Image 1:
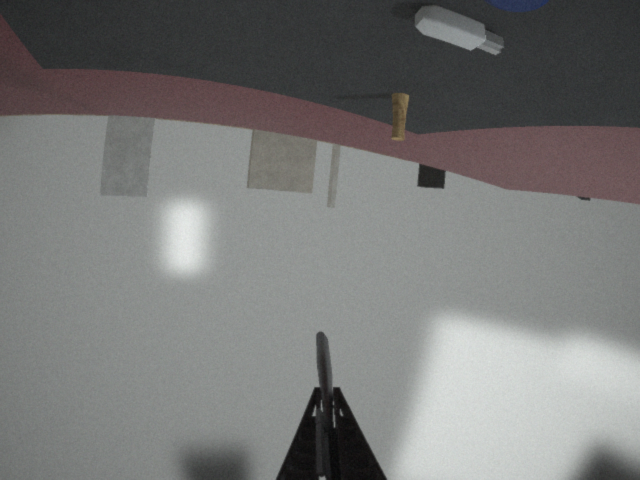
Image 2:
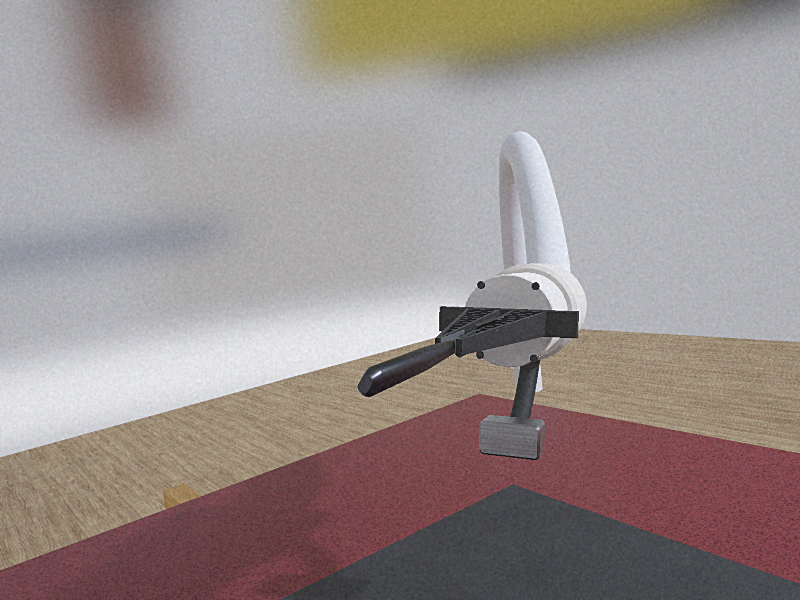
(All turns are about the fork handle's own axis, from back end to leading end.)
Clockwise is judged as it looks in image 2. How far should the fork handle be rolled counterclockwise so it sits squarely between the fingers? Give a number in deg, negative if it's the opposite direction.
30

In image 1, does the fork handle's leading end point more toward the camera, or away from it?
Away
